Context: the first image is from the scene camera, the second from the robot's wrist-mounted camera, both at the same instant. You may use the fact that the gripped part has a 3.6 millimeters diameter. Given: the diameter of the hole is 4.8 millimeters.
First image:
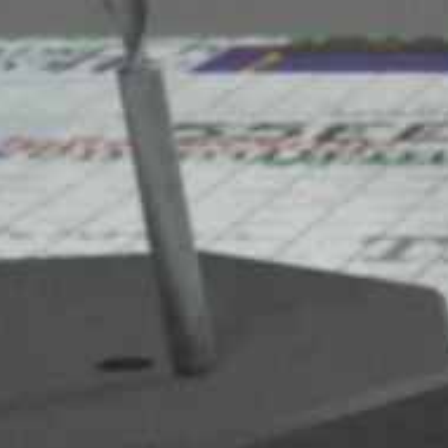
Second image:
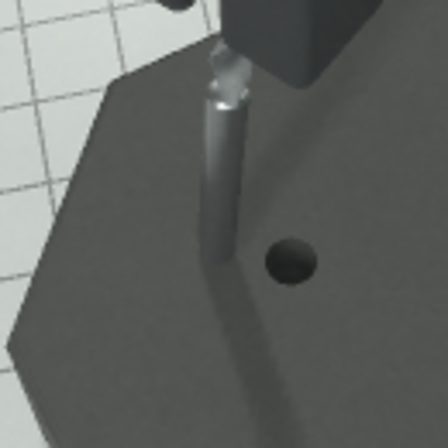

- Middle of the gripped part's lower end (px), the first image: [195, 369]
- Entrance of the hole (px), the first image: [125, 364]
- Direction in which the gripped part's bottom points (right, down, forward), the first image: [0.18, 0.91, 0.36]
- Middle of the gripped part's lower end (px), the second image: [215, 251]
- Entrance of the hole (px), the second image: [291, 261]
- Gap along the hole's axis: 0.4 mm
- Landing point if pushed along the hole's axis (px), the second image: [216, 252]
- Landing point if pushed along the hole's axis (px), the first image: [195, 373]
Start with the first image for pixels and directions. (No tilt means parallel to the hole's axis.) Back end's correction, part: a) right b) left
a
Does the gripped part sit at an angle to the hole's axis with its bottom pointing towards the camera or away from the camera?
Away
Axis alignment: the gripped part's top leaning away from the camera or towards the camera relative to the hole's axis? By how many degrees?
Towards, 4°
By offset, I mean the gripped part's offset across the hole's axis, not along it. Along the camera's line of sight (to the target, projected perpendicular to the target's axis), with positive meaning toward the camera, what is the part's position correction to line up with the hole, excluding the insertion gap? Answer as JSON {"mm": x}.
{"mm": -4.3}
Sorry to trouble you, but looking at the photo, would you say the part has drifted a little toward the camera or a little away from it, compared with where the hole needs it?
toward
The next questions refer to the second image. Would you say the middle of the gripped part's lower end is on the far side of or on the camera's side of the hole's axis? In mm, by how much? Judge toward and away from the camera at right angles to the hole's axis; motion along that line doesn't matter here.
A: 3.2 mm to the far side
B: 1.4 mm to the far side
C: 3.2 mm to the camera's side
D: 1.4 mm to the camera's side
B
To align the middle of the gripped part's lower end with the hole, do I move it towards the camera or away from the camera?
Towards
